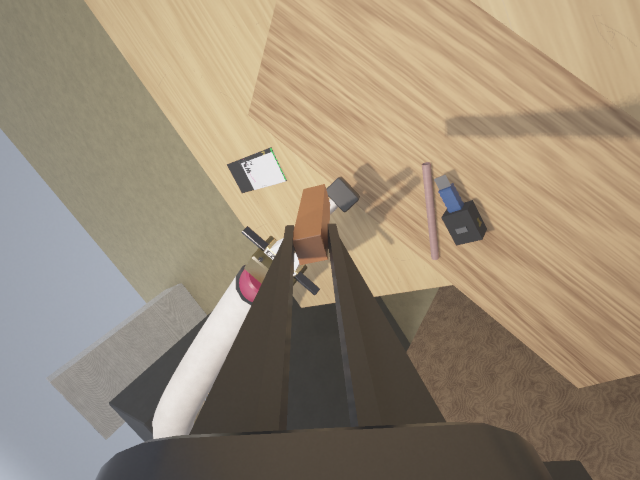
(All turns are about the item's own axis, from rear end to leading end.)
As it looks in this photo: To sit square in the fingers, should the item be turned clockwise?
Yes

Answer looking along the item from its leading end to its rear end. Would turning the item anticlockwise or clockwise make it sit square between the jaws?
Anticlockwise
